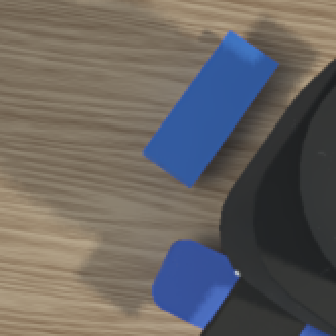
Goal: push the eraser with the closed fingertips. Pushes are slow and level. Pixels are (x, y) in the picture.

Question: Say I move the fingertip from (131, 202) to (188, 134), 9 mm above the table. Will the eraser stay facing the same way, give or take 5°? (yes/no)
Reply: yes
